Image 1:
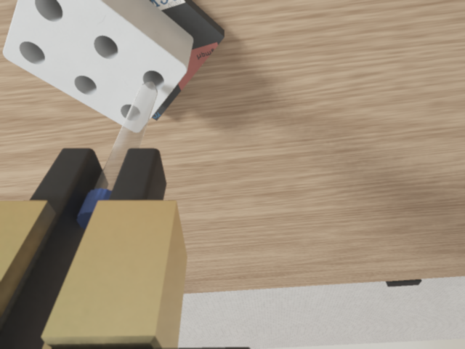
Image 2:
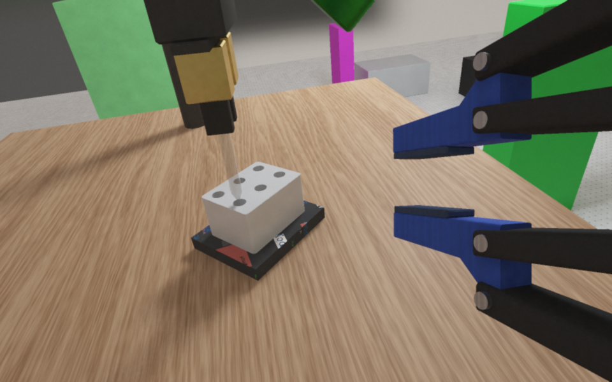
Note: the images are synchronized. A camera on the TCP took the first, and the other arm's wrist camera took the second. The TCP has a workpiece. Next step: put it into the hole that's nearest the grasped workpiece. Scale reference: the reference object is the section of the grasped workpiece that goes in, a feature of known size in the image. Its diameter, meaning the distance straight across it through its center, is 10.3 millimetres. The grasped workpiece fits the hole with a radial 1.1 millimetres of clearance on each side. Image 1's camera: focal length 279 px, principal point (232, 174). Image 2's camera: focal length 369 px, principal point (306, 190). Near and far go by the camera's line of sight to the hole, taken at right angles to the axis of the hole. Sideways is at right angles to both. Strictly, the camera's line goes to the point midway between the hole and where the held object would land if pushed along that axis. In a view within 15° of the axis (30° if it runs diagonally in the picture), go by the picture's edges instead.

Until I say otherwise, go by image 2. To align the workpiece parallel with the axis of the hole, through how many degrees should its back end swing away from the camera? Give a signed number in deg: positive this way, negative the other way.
0
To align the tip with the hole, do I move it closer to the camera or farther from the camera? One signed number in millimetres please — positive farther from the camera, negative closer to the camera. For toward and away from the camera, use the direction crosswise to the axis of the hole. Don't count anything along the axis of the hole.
-1
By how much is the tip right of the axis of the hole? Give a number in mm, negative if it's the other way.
0
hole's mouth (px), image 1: (153, 80)
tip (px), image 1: (151, 83)
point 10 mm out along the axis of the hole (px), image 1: (150, 88)
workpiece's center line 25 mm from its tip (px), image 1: (142, 106)
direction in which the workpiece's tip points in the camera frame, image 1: [-0.02, -0.71, 0.71]
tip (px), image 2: (238, 199)
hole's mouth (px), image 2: (239, 202)
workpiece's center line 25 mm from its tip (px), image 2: (233, 176)
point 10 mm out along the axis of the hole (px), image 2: (237, 193)
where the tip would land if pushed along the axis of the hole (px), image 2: (238, 202)
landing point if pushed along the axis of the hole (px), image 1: (152, 81)
